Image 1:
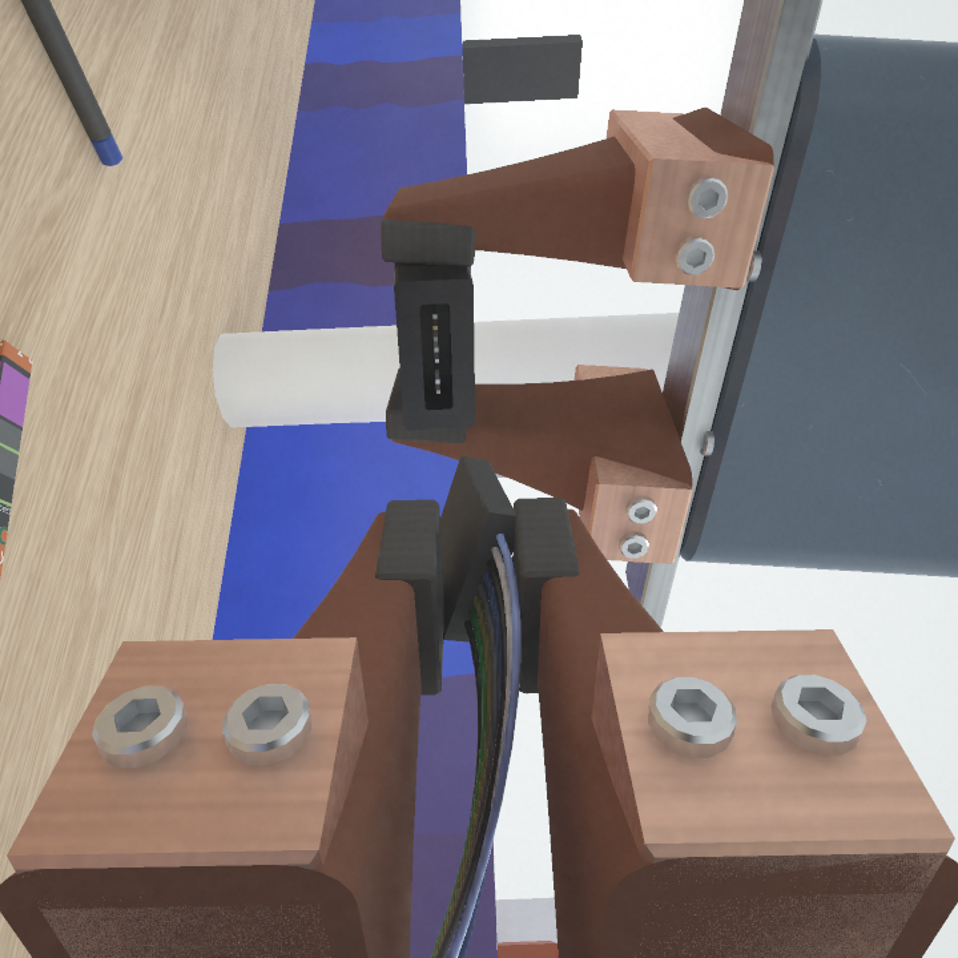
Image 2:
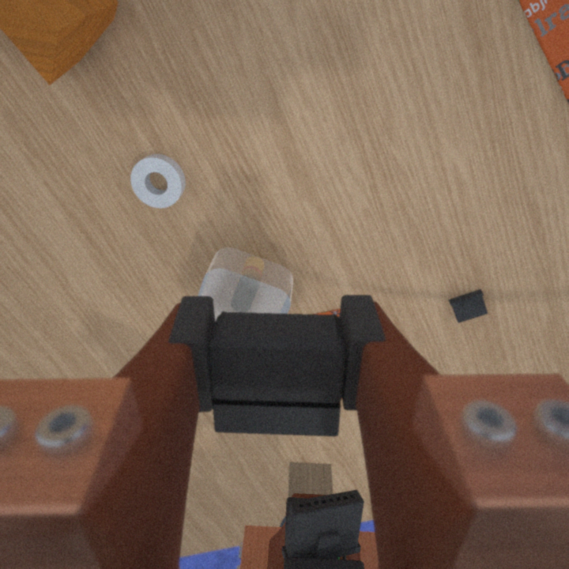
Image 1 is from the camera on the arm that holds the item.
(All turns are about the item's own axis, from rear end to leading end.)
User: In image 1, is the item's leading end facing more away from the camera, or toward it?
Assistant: Away
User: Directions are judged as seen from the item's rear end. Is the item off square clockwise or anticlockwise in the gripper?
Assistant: Clockwise
